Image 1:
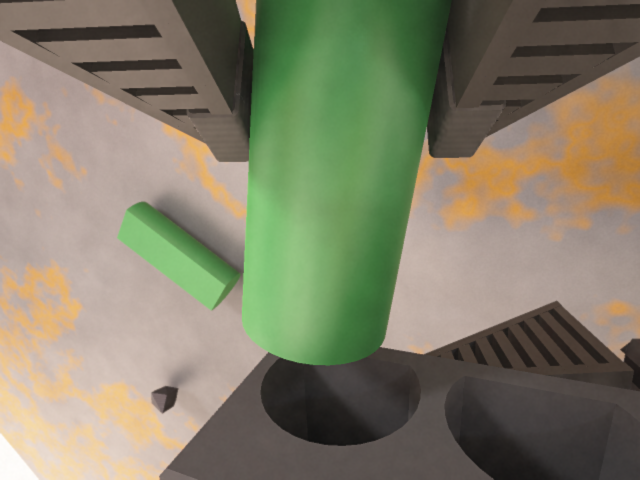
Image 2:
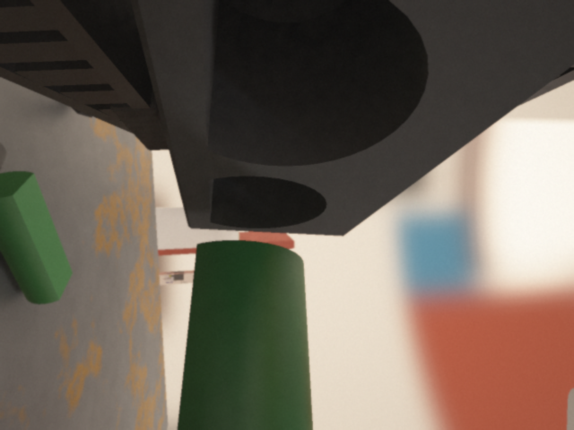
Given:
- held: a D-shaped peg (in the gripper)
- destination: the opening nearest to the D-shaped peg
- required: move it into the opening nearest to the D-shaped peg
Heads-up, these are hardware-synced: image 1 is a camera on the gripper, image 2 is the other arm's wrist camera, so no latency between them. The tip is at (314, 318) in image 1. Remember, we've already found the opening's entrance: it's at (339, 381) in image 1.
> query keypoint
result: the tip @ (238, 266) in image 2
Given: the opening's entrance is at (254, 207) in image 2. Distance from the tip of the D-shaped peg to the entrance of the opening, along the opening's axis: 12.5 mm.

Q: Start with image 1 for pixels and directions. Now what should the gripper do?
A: Tilt the D-shaped peg's rear end 9° left and 3° to the far side, pivoting on its tip. Shift the D-shaped peg 4.7 mm right and 4.7 mm to the near side. Then push it straight in.
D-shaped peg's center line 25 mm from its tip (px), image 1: (328, 203)
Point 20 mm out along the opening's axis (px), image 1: (336, 294)
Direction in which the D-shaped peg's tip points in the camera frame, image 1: [-0.11, 0.94, 0.34]
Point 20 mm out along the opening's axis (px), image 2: (251, 297)
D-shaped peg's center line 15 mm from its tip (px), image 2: (235, 334)
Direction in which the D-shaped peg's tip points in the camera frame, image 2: [-0.03, -0.88, 0.47]
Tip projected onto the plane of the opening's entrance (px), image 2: (240, 215)
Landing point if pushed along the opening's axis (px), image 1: (317, 368)
